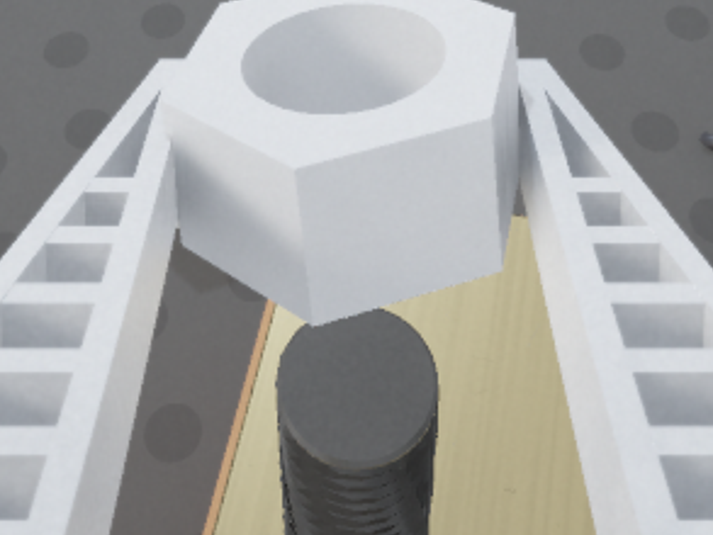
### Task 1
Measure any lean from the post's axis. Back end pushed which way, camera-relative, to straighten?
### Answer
Toward the camera.

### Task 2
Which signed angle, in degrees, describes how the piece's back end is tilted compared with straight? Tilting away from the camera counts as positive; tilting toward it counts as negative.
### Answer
+21°

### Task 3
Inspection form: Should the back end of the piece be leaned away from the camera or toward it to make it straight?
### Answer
The back end should be leaned 21° toward the camera.

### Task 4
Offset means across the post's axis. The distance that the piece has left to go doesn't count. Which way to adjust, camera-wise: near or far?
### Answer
Near.

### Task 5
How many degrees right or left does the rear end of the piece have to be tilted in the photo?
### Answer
5° right.
